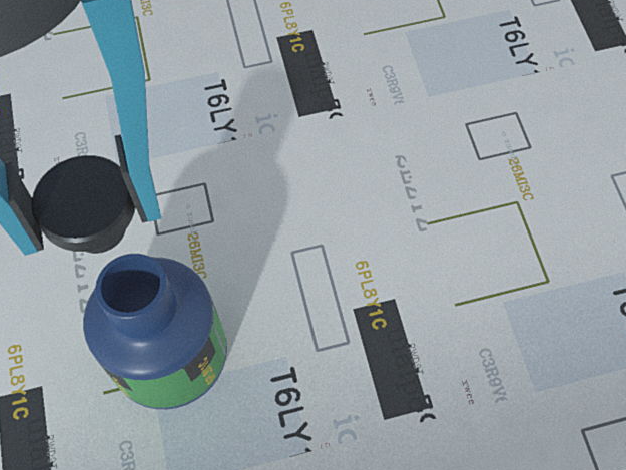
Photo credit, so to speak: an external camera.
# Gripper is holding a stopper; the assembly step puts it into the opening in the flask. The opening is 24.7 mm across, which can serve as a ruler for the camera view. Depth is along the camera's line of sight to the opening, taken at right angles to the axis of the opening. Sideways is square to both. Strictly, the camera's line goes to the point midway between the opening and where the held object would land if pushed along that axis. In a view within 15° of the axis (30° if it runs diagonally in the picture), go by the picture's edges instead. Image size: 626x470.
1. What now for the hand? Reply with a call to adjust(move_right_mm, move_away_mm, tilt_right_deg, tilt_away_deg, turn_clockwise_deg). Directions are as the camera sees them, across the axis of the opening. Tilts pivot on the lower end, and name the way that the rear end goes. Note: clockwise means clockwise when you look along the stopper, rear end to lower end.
adjust(0.0, 0.0, 0, 0, 0)
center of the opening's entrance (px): (130, 284)
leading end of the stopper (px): (99, 228)
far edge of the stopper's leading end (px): (87, 208)
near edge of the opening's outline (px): (143, 307)
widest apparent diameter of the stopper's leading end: 56 px
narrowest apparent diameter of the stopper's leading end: 47 px
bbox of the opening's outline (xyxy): [100, 257, 160, 312]
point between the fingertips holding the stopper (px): (90, 217)
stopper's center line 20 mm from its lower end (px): (84, 202)
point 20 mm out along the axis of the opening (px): (119, 264)
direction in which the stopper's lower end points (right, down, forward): [0.01, 0.46, 0.89]
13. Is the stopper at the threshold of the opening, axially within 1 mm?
no
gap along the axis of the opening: 51.9 mm
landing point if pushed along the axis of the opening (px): (130, 284)
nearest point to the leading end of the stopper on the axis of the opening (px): (98, 228)
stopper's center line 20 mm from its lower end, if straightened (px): (84, 202)
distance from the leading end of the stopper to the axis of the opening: 0.1 mm
